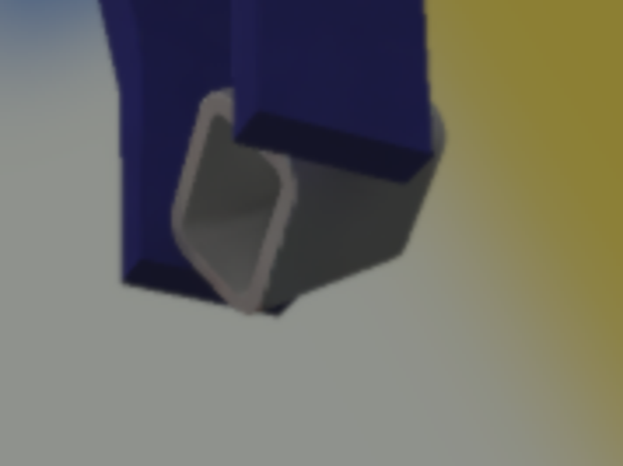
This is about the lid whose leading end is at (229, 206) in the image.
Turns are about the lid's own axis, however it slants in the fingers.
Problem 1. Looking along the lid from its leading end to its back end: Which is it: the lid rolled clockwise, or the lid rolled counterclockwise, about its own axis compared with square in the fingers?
Counterclockwise
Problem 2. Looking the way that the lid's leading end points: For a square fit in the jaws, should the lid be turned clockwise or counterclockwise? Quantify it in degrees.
19 deg counterclockwise
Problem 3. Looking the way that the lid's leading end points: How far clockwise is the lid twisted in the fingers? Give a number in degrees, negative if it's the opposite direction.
19
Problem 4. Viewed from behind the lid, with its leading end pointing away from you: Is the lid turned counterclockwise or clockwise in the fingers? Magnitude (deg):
19 deg clockwise
